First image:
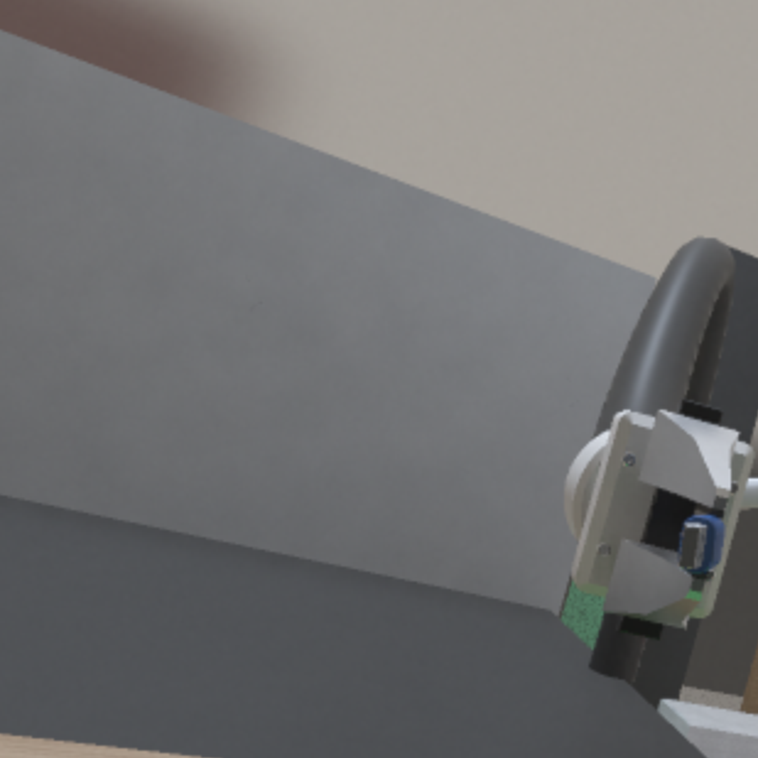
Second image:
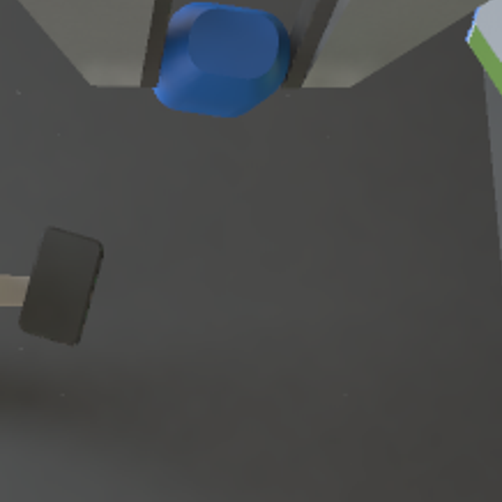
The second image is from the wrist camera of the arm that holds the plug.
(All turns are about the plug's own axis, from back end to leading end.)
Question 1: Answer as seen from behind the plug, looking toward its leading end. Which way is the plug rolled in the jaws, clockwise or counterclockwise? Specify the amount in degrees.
Clockwise, 7°

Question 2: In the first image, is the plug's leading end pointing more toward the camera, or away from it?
Toward

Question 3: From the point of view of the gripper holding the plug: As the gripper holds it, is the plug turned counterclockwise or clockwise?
Clockwise

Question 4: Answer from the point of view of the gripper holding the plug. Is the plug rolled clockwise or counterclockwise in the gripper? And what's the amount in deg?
Clockwise, 7°
